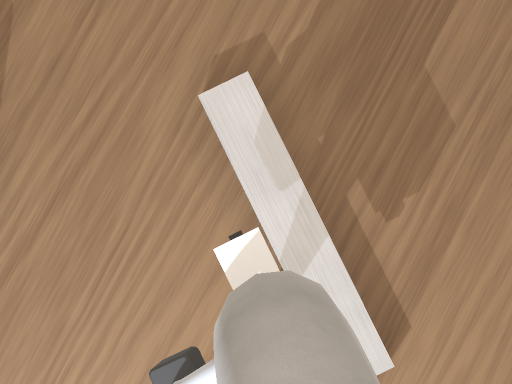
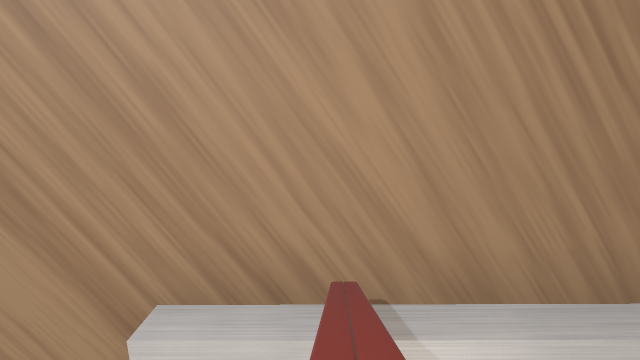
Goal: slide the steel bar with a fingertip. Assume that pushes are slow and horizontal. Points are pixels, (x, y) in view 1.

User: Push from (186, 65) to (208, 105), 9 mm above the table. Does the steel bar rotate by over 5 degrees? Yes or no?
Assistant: No
